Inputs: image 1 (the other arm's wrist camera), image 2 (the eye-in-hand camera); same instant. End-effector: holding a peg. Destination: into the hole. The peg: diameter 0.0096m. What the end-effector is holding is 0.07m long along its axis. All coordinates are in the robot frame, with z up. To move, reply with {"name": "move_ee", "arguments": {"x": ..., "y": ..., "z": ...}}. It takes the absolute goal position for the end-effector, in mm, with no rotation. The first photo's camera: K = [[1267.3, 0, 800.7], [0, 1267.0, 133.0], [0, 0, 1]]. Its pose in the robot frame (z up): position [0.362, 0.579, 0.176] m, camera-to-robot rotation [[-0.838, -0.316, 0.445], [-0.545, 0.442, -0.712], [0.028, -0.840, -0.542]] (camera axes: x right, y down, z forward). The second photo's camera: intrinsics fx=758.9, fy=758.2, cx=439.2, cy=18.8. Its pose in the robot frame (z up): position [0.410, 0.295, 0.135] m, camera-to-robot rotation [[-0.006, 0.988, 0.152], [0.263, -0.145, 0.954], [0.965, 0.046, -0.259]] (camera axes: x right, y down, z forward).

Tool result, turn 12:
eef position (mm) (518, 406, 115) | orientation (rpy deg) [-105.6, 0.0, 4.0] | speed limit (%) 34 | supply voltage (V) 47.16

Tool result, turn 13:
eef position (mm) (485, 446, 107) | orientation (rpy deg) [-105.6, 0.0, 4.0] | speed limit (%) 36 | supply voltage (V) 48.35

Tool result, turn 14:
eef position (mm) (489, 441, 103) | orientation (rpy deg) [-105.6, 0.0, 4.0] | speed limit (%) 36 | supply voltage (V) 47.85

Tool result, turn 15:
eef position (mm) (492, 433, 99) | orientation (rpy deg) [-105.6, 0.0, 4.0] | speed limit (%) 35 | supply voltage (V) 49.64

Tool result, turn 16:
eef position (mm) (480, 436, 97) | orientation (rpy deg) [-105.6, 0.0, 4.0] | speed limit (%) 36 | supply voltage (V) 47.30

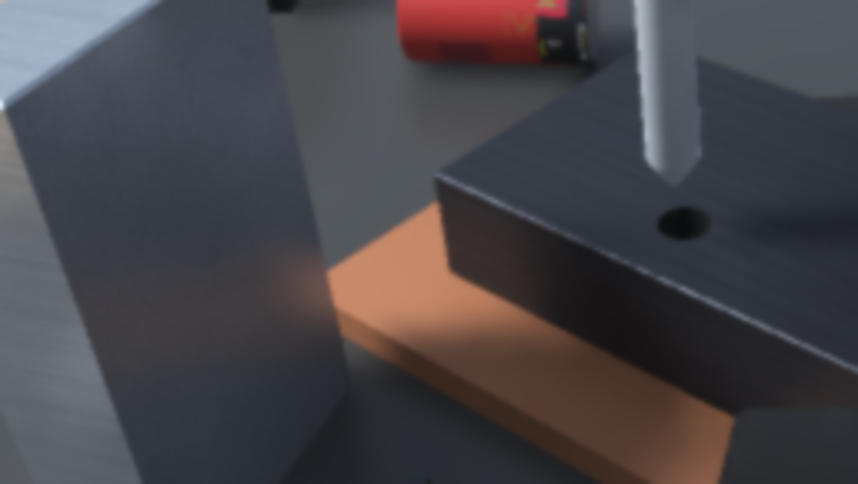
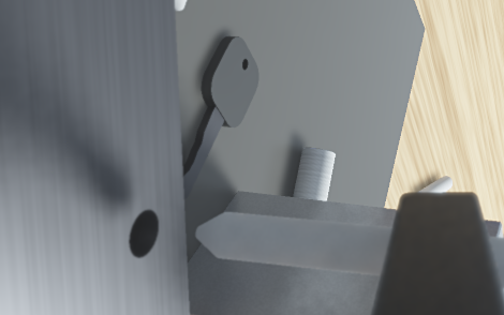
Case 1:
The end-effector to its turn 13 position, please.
{"name": "move_ee", "arguments": {"x": 485, "y": 446, "z": 107}}
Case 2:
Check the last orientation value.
[-105.6, 0.0, 4.0]
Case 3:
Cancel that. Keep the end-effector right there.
{"name": "move_ee", "arguments": {"x": 480, "y": 436, "z": 97}}
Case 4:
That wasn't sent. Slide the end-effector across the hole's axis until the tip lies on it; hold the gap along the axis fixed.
{"name": "move_ee", "arguments": {"x": 480, "y": 433, "z": 97}}
